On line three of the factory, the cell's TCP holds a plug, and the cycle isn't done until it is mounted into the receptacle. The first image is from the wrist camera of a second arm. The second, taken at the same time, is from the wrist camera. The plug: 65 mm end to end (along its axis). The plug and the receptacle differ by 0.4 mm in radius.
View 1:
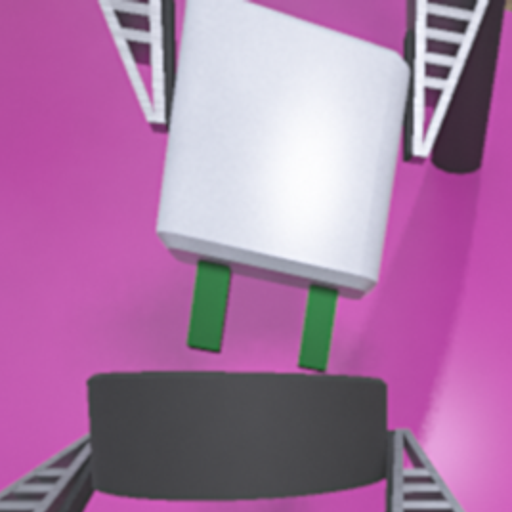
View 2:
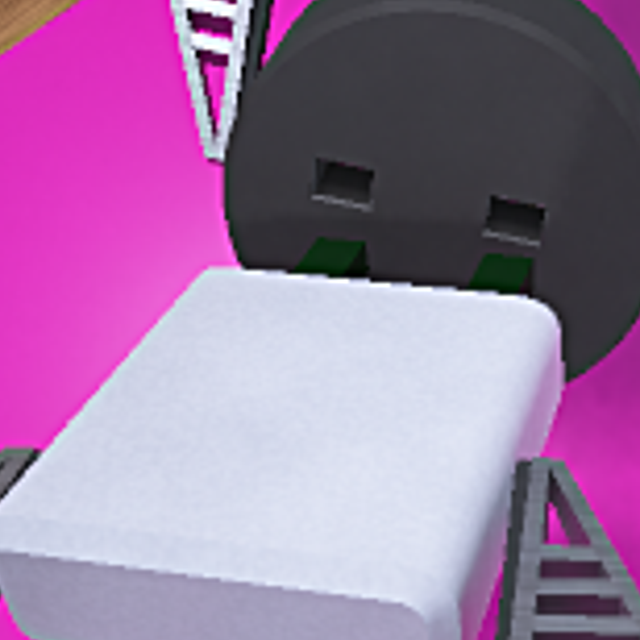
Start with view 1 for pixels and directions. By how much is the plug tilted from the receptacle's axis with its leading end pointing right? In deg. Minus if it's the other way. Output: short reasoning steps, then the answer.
Leading end at (258, 361)
50 mm back along its center line: (293, 118)
If it were straight, that would be at (251, 107)
The difference has a component of 42.4 px right
At about 5.16 px/mm, that's 42.4 / 5.16 = 8.2 mm
Its back end leans asin(8.2 / 50) = 9° that way, so its leading end points left
=> -9
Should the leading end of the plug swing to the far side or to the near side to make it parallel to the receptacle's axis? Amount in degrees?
0 deg
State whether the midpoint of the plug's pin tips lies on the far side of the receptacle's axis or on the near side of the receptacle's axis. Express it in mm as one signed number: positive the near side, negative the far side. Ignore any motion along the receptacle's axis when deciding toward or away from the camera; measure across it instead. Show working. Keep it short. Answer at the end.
View 1: leading end at (258, 361), receptacle at (255, 377)
View 2: leading end at (427, 259), receptacle at (429, 202)
Let g be the gap along the axis, d the offset away from view 1's camera, and s the offset to the right in view 1
s ≈ 0.7 mm
In view 1 it looks 3.4 mm out along the axis: 1.0 g - 0.04 d = 3.4
In view 2 it looks 6.9 mm out along the axis: 0.45 g + 0.83 d + 0.34 s = 6.9
Solving: g = 3.6 mm, d = 6.1 mm
=> -6.1
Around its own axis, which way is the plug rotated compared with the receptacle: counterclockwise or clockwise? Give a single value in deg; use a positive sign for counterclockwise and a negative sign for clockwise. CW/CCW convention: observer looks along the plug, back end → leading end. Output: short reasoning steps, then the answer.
Across its leading end, its midline runs from (187, 348) to (326, 373)
Matched to the receptacle, that would run from (191, 349) to (325, 371)
So it's rolled about 12° counterclockwise
=> +12
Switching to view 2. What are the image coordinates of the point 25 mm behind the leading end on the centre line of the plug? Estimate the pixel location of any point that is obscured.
(363, 366)
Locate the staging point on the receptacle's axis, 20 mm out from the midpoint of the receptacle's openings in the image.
(408, 279)
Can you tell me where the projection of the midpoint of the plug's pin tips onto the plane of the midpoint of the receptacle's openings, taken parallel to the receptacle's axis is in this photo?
(430, 246)
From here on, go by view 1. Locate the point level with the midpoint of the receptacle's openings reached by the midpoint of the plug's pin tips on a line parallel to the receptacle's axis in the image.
(259, 378)
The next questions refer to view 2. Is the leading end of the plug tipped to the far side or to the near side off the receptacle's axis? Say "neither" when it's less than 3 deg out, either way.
Near side
